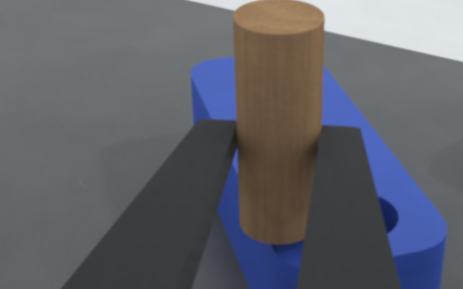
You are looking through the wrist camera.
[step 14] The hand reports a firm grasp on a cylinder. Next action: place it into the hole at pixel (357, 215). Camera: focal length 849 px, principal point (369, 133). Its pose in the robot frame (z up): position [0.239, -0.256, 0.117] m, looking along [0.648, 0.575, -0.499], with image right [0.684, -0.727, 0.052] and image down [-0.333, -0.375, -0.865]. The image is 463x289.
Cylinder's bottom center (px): (279, 219)
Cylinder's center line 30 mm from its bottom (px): (279, 71)
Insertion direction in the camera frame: [-0.05, 0.86, 0.50]
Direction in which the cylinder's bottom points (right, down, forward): [-0.05, 0.86, 0.51]
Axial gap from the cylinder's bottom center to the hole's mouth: 2.1 mm
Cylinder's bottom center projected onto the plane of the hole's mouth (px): (279, 228)
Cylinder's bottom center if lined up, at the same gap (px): (358, 206)
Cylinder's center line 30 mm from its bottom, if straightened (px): (279, 70)
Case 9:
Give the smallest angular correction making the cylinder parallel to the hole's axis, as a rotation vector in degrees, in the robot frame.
[-1, 1, 0]
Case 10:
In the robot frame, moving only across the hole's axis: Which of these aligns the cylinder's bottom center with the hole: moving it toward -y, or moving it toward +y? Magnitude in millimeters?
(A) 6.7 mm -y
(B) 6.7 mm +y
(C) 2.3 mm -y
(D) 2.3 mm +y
A
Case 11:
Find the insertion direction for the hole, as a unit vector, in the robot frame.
[0.00, 0.00, -1.00]
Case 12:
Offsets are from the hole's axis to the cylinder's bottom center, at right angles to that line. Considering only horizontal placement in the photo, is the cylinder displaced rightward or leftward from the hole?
It's displaced leftward.
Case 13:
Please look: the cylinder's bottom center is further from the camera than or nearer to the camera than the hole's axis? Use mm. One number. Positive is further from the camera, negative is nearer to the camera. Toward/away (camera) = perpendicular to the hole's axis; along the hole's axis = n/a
-4.8
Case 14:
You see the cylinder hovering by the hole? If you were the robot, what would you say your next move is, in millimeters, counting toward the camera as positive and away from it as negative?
-4.8 mm
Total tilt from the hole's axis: 1°
